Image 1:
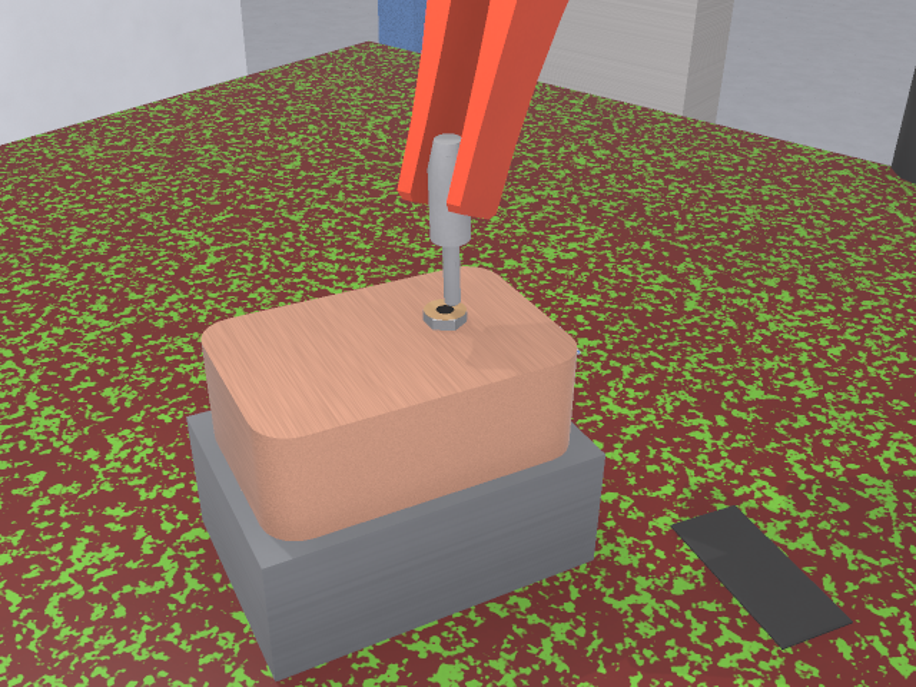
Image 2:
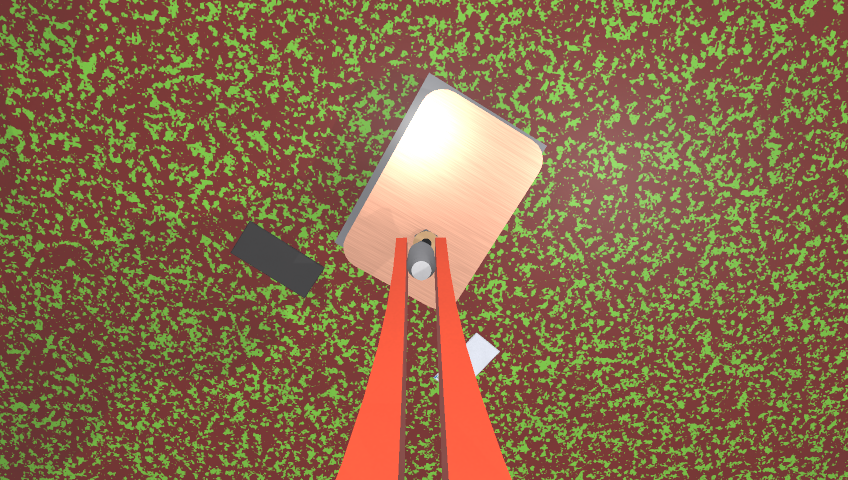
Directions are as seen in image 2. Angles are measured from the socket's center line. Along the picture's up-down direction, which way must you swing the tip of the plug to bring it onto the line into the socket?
Upward

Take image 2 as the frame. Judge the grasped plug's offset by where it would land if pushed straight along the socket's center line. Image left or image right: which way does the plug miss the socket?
Image left
